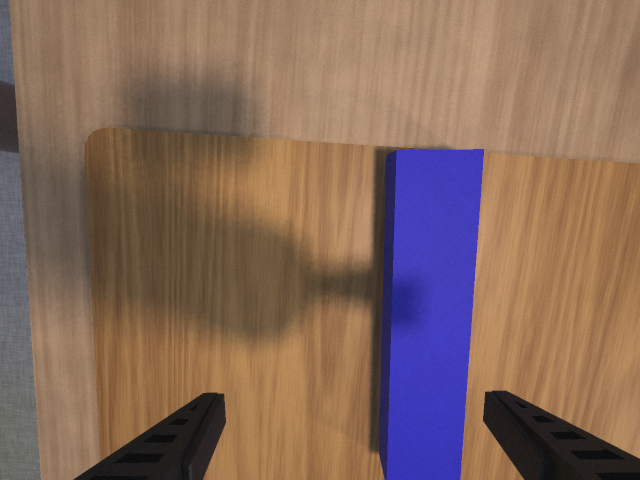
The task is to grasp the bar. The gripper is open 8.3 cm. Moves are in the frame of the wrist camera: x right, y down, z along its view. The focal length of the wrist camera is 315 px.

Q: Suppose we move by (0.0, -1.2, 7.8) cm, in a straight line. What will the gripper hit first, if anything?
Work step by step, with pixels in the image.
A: Path of the gripper's tip: (354, 406) to (339, 312)
Height above the table: 8.2 cm to 0.3 cm
After 6.0 cm, a finger hits the bar at (427, 316).
Answer: The bar

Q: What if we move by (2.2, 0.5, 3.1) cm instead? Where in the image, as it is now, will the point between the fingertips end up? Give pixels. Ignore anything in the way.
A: (398, 379)

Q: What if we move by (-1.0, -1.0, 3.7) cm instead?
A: (321, 338)
